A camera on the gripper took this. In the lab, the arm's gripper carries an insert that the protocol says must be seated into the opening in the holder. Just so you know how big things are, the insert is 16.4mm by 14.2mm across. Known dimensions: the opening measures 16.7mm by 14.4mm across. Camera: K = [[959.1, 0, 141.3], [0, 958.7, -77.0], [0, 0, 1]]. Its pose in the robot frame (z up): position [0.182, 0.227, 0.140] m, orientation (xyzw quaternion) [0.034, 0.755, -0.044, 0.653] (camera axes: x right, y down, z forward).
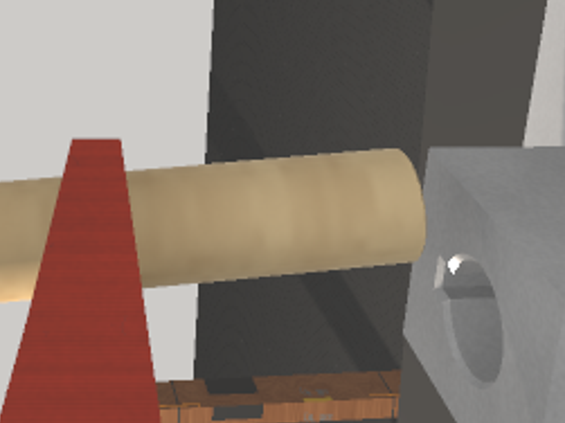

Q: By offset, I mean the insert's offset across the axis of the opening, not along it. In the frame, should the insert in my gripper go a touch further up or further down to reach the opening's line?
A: down
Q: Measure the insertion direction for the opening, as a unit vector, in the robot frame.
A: [0.00, 0.00, -1.00]
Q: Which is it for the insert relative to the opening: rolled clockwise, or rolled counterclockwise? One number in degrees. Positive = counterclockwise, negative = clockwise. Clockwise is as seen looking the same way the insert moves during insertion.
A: 48
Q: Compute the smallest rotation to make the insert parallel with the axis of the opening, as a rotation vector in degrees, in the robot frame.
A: [4, -3, 0]
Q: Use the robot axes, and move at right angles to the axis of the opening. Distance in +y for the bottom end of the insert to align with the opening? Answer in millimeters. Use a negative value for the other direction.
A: 14
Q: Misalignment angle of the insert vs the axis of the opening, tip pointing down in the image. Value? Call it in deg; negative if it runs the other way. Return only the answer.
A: -4
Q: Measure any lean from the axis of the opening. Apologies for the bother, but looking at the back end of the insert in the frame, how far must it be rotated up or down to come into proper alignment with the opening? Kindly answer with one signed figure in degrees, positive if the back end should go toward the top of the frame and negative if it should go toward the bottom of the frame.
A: +4°
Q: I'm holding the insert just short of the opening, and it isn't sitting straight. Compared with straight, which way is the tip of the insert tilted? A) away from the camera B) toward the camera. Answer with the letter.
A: B
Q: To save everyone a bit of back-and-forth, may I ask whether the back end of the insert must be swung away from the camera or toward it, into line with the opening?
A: Toward
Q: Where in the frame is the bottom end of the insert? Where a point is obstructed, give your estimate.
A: x=405, y=203
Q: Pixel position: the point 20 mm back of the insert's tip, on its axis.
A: x=253, y=217
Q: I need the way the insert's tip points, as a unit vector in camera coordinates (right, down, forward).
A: [0.99, -0.06, 0.11]
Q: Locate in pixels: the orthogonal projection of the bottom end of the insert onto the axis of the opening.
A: x=416, y=321
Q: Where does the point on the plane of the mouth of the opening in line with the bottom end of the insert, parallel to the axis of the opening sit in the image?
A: x=458, y=202
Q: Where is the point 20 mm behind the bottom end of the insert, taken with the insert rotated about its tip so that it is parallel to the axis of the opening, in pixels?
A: x=254, y=206
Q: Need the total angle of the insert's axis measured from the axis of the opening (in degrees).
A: 5
